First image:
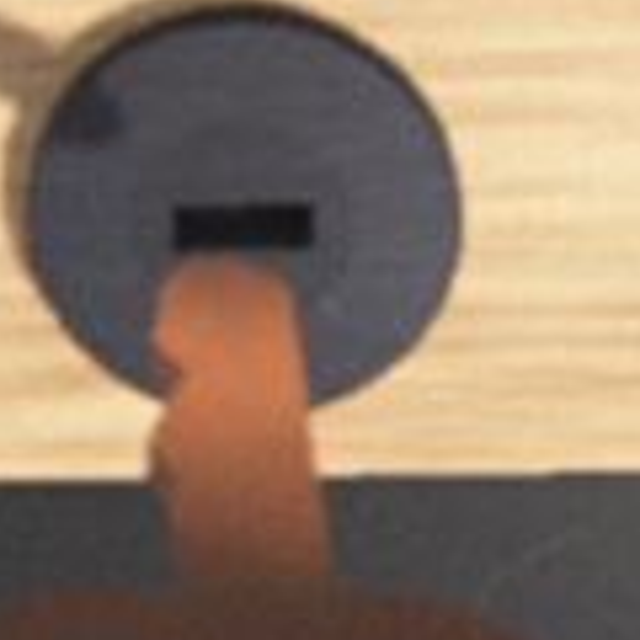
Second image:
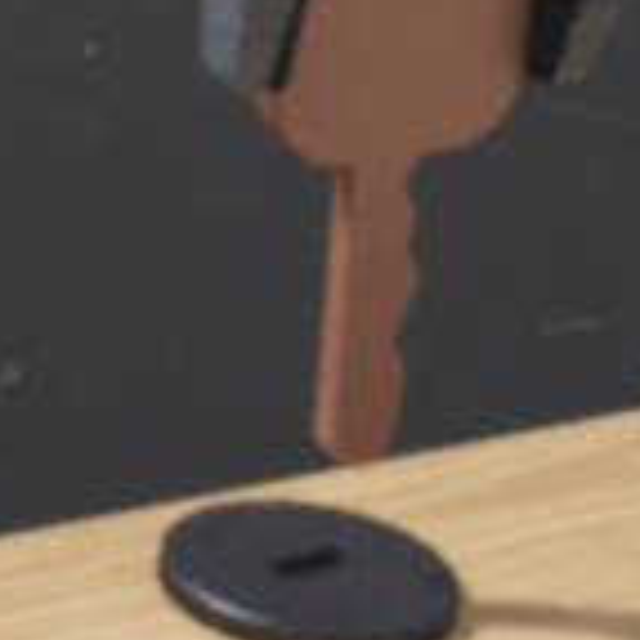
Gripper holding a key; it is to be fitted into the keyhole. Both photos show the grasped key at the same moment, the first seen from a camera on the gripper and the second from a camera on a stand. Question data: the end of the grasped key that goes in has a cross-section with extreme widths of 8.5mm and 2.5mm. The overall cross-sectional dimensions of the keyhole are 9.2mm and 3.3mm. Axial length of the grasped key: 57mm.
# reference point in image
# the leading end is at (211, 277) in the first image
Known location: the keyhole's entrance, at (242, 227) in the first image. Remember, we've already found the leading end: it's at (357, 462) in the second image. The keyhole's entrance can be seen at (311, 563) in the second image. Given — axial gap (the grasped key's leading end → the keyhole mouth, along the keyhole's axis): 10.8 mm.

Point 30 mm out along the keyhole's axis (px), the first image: (248, 485)
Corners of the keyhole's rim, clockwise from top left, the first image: (169, 205), (314, 201), (315, 248), (172, 252)
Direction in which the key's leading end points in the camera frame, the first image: [0.02, -0.33, 0.94]
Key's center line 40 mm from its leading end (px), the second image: (394, 45)
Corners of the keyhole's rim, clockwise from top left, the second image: (262, 564), (338, 547), (360, 562), (284, 579)
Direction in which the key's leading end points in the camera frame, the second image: [-0.04, 0.94, 0.34]
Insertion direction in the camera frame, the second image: [-0.11, 0.92, 0.37]
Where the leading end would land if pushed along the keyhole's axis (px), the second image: (339, 568)
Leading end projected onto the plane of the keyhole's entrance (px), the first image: (212, 201)
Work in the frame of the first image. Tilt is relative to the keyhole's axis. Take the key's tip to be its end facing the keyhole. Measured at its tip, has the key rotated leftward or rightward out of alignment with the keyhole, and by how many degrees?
Leftward, 3°
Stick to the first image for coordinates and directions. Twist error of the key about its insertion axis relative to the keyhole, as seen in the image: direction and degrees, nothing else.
clockwise 4°
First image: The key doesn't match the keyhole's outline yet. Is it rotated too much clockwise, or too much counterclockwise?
It's rotated too much clockwise.
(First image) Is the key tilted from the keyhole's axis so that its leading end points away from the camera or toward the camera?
Toward
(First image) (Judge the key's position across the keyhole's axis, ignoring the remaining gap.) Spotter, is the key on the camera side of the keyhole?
Yes
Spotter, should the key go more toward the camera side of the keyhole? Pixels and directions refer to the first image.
No
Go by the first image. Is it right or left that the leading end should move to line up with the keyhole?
Right
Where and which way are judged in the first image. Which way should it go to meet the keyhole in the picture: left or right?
Right
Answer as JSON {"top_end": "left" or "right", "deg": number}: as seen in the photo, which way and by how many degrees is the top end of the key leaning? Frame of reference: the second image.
{"top_end": "left", "deg": 4}
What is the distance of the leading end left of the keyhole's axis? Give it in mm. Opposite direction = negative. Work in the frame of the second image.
-2.6
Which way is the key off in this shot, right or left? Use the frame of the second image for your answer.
It's off to the right.
